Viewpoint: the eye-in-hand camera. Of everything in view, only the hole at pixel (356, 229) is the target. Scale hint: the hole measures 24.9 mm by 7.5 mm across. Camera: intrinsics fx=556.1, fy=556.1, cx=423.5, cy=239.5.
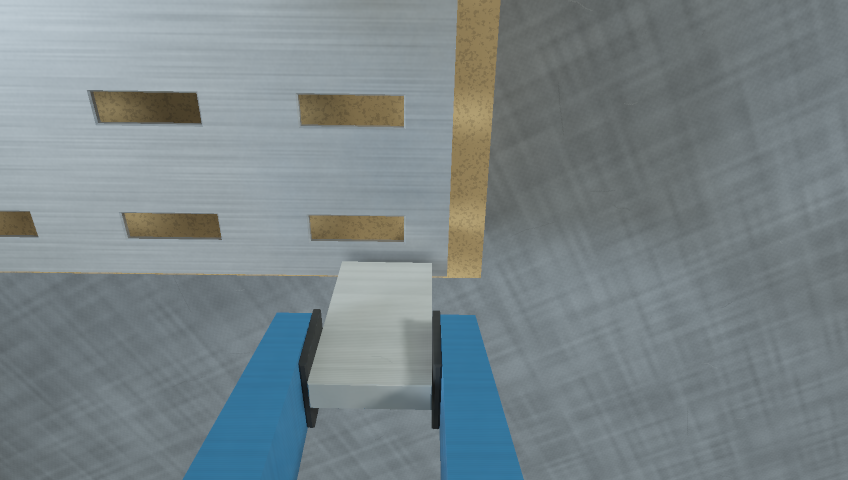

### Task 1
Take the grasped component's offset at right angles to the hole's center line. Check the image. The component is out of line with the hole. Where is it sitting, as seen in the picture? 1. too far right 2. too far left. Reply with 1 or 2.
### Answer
1
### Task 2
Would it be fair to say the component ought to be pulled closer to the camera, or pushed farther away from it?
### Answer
pulled
